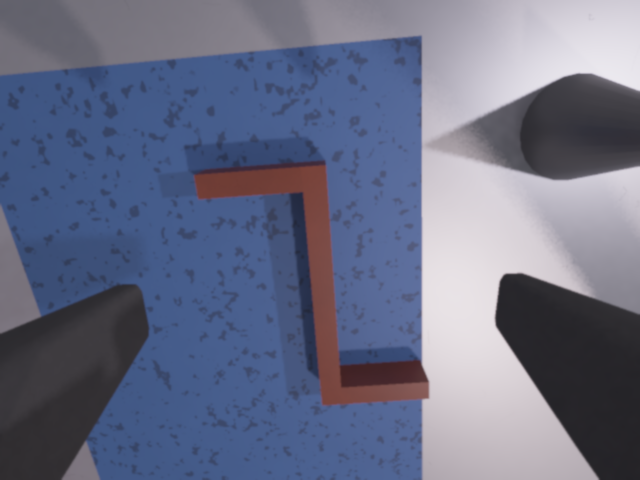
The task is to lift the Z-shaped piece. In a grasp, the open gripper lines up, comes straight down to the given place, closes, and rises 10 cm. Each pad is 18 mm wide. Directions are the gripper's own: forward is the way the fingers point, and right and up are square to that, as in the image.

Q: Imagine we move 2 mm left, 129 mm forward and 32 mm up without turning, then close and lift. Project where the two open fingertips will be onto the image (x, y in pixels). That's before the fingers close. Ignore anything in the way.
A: (226, 156) and (403, 151)

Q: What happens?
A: A finger hits the Z-shaped piece on the way in.
